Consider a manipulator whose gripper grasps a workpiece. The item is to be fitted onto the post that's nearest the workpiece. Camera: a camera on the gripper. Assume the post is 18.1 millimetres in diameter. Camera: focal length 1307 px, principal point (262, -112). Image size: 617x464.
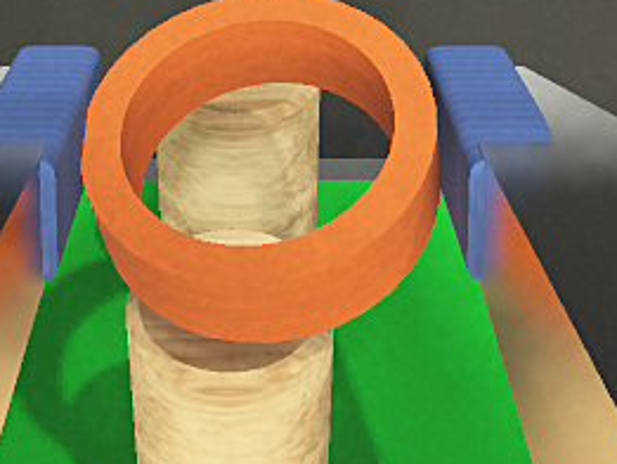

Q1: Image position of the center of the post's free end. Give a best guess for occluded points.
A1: (230, 296)

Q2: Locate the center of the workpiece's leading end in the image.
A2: (269, 186)

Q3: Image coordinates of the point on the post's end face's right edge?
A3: (322, 295)

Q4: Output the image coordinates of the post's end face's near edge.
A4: (229, 372)

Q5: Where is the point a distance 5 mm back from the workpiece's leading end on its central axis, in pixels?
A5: (261, 150)

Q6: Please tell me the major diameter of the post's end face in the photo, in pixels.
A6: 183 px

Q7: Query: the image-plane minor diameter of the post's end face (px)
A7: 143 px

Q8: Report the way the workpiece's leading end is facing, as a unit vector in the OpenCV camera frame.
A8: [0.13, 0.73, 0.67]

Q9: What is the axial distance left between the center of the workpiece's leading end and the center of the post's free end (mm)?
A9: 11.0 mm

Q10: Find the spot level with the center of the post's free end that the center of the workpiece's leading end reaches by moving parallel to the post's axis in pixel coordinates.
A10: (269, 279)

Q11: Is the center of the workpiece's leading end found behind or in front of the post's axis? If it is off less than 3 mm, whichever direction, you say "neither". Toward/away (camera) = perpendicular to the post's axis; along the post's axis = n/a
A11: neither

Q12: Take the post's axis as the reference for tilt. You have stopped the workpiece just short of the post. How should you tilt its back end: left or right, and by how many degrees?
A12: Right, 7°

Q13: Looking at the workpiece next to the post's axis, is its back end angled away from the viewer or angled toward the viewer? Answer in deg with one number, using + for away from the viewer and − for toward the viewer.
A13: -11

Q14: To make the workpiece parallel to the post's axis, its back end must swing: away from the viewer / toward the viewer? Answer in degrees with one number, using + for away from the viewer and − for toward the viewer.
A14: 11
